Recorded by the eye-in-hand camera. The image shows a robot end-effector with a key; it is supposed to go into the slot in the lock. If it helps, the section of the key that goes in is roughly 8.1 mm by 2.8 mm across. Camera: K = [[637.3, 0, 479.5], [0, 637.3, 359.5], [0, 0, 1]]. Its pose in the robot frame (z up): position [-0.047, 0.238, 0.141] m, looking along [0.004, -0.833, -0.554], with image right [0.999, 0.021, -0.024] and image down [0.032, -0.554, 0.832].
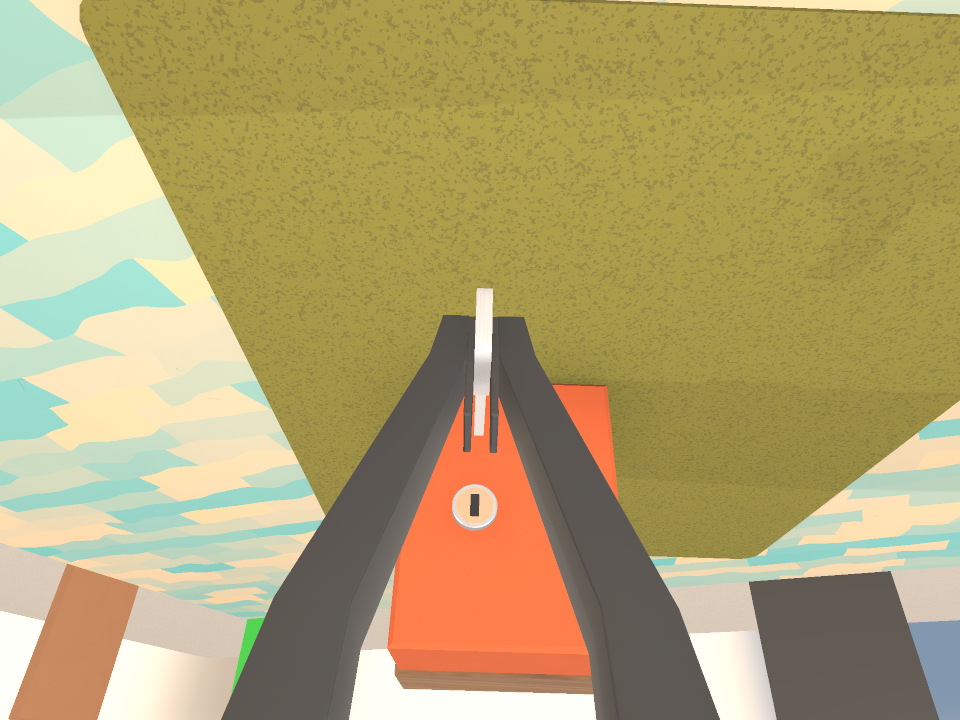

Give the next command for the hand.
It's lined up and straight, so guide it straight in.
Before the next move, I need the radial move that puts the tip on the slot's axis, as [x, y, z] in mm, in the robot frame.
[-0.3, 0.0, 0.0]
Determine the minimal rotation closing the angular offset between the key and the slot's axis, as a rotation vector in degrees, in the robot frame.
[0, 0, 0]
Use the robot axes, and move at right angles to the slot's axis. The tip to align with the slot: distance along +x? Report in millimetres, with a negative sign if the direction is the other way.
0
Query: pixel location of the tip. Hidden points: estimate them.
(478, 427)
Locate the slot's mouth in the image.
(474, 505)
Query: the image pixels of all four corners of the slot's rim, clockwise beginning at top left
(470, 493), (479, 494), (478, 516), (469, 516)
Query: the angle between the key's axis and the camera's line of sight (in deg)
28°
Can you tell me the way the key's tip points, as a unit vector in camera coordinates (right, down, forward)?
[-0.02, 0.55, 0.83]
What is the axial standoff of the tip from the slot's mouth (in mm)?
63 mm
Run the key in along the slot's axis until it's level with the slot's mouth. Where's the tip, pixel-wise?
(475, 505)
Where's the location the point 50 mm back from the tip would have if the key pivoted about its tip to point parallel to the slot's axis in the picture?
(483, 327)
